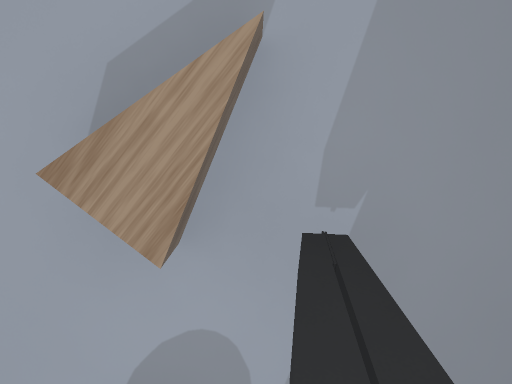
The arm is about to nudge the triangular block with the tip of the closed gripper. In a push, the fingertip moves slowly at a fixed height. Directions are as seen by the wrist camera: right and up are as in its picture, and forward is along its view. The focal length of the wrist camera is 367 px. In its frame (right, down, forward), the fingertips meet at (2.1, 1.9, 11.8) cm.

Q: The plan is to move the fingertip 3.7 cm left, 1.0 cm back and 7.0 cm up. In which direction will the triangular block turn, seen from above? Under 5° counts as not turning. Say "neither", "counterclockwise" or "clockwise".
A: counterclockwise
